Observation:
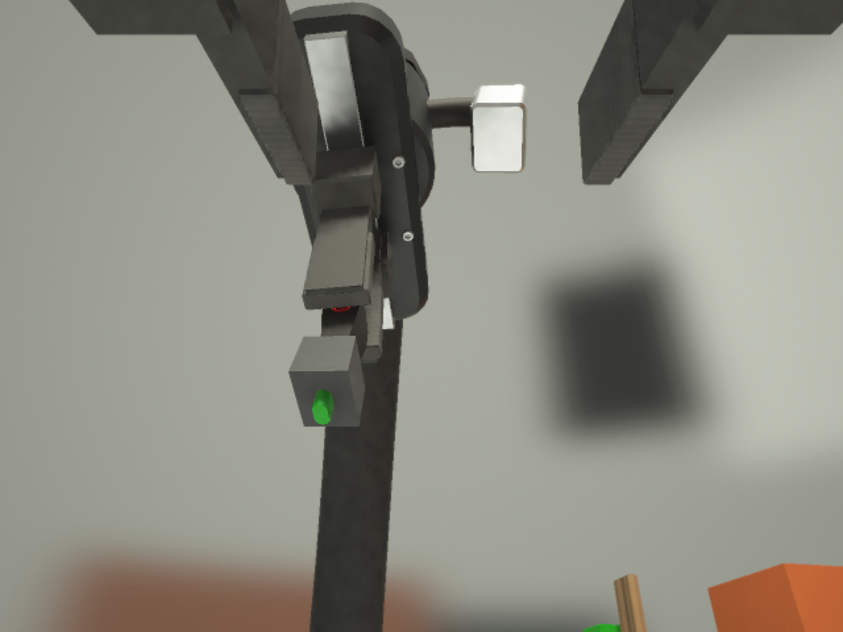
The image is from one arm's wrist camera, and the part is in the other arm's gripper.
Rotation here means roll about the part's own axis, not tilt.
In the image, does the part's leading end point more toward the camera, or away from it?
toward
